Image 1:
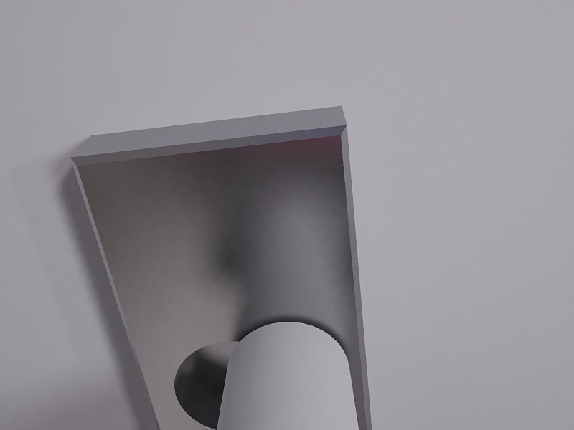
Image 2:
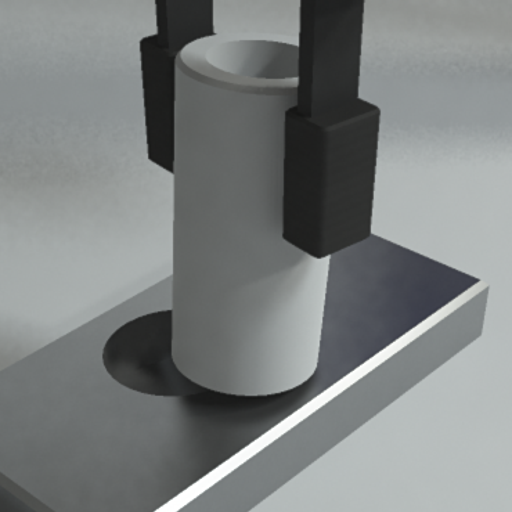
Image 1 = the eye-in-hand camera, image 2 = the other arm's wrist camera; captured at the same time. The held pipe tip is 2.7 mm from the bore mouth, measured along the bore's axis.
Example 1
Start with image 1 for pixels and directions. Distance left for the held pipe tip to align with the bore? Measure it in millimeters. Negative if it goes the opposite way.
13
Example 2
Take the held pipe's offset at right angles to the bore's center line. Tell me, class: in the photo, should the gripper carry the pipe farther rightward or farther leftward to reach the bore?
It should carry it farther leftward.
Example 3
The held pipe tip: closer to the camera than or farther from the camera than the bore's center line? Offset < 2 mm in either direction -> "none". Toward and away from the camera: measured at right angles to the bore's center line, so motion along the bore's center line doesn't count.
closer
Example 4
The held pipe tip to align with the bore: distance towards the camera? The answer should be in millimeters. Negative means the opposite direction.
-8
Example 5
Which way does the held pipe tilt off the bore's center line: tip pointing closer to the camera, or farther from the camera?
farther
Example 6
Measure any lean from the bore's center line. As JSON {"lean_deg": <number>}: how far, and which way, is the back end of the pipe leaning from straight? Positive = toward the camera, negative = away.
{"lean_deg": 6}
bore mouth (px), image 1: (235, 389)
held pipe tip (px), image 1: (288, 374)
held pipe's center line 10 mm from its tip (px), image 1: (288, 402)
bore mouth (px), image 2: (176, 350)
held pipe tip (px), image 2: (244, 354)
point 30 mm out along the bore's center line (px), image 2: (165, 219)
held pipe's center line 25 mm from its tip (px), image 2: (252, 239)
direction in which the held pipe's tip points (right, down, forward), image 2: [-0.06, 0.75, 0.66]
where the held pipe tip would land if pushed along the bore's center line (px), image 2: (245, 365)
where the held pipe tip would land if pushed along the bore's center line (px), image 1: (288, 366)
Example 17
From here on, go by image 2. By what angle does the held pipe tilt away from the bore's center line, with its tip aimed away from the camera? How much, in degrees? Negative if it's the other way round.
-4
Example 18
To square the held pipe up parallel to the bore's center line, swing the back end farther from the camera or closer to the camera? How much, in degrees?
4° closer
